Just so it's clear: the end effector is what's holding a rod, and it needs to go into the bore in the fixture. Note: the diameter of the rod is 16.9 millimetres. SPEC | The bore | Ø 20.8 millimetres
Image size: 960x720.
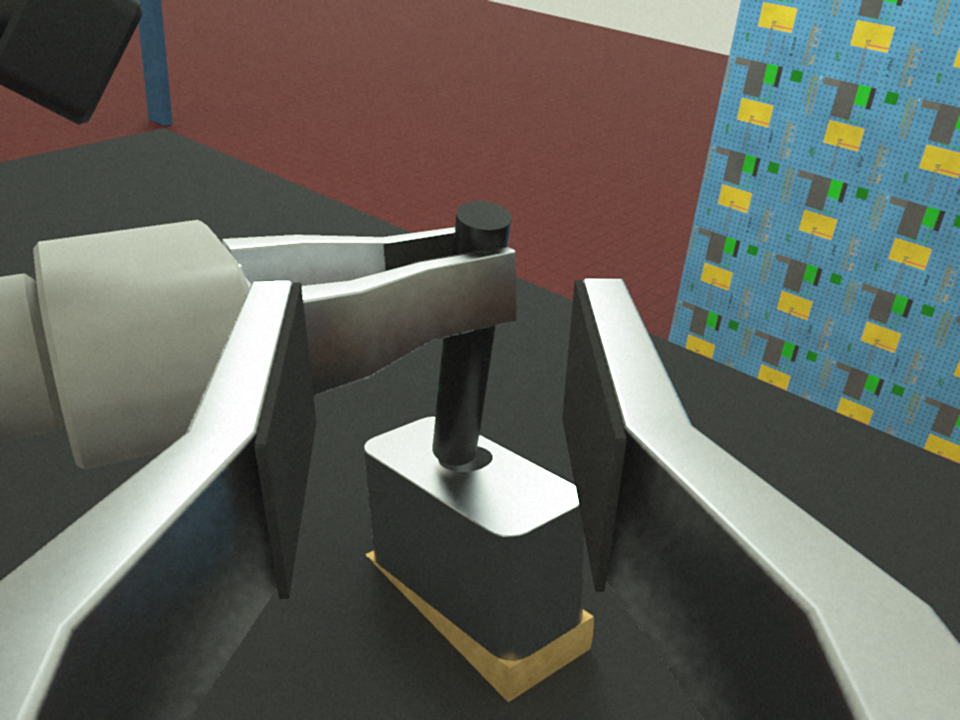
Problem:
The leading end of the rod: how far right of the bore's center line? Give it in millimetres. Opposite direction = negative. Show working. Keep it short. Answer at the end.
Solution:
Tip at (454, 449), bore at (465, 458)
Gap along the axis ≈ 4.8 mm
Pushed straight in, it lands at (455, 460)
Its miss has a component of 10.6 px left
Scale that way ≈ 2.67 px/mm
Offset = 10.6 / 2.67 = 4.0 mm
Answer: -4.0

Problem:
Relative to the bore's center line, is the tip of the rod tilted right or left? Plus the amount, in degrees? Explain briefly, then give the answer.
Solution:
Tip at (454, 449)
50 mm back along its center line: (467, 344)
If it were straight, that would be at (448, 323)
The difference has a component of 18.5 px right
At about 2.91 px/mm, that's 18.5 / 2.91 = 6.4 mm
Its tail end leans asin(6.4 / 50) = 7° that way, so its tip points left
Answer: 7° left

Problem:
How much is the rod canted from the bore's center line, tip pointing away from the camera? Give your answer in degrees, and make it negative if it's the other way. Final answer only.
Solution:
16

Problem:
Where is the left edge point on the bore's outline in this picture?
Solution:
(437, 459)

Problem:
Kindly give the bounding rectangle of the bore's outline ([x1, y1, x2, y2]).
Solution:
[437, 444, 493, 471]

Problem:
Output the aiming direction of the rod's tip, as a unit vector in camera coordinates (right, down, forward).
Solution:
[-0.10, 0.77, 0.63]

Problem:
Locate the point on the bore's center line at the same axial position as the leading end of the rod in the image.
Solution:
(464, 446)
